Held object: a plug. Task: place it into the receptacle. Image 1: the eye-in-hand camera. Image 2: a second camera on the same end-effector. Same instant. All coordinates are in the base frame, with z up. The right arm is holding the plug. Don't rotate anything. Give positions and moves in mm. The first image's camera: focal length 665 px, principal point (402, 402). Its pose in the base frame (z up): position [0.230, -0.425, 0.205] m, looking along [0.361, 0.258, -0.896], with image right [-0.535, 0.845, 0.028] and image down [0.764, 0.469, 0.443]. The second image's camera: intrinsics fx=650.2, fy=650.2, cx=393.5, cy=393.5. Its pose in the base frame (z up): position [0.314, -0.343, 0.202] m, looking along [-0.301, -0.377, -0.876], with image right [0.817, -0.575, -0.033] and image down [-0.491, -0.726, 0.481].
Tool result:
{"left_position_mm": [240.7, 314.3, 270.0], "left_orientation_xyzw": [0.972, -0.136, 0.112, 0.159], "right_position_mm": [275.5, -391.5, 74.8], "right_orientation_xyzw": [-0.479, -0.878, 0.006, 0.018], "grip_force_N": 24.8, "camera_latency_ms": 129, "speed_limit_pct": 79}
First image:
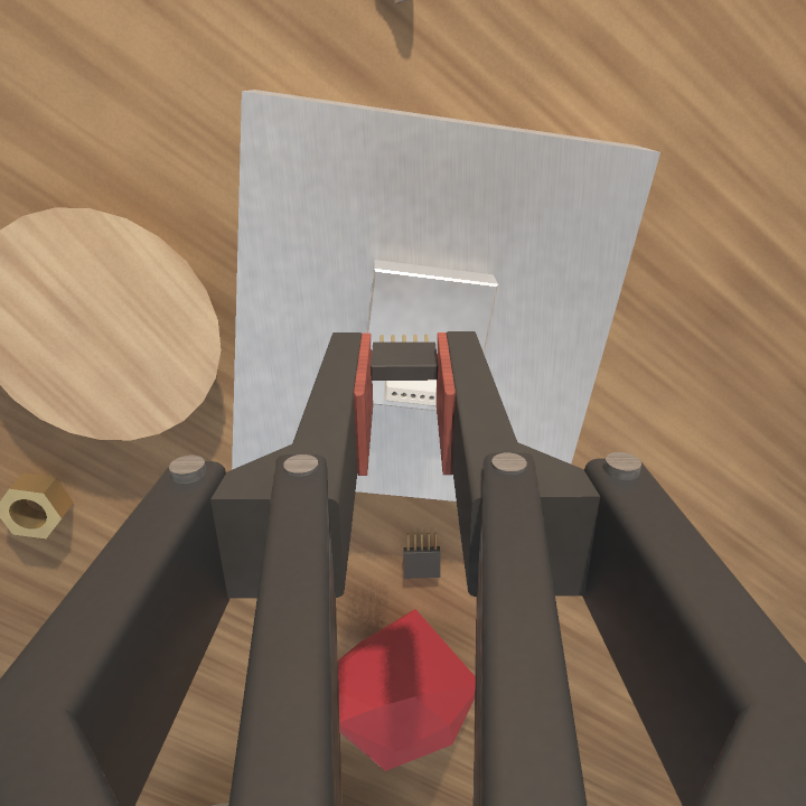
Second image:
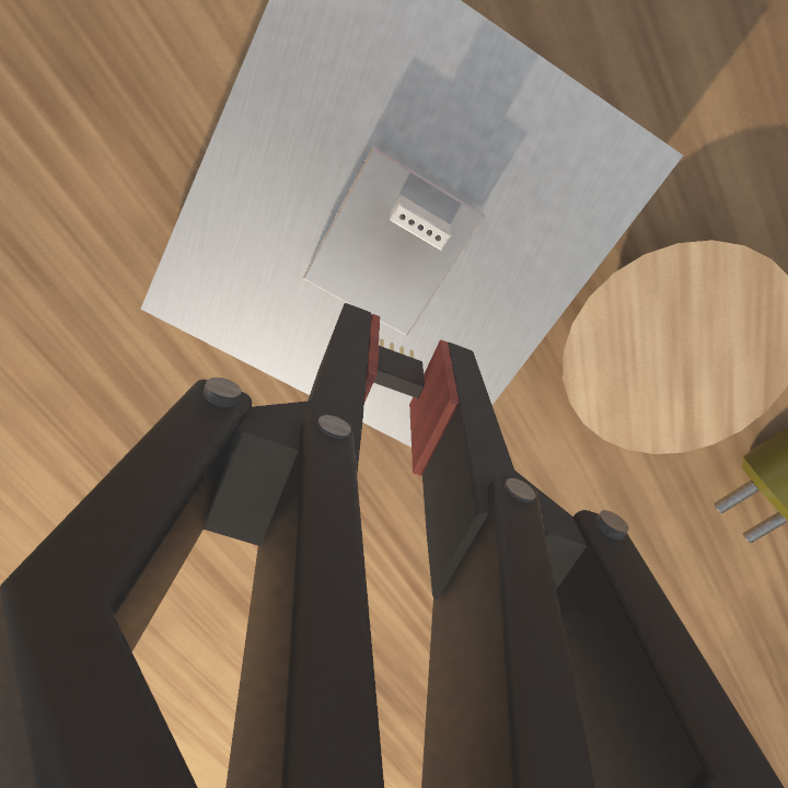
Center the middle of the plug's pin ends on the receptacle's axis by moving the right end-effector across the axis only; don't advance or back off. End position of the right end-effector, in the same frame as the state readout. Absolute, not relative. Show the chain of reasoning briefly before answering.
Now at [275.5, -391.5, 74.8]
Move by [18.6, 15.3, 0.0]
x: 275.5 + 18.6 = 294.1
y: -391.5 + 15.3 = -376.2
z: 74.8 + 0.0 = 74.8
Answer: [294.1, -376.2, 74.8]
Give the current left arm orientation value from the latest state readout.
[0.972, -0.136, 0.112, 0.159]
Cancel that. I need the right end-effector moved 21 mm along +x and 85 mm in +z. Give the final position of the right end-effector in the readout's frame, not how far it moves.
[296.5, -391.5, 159.8]
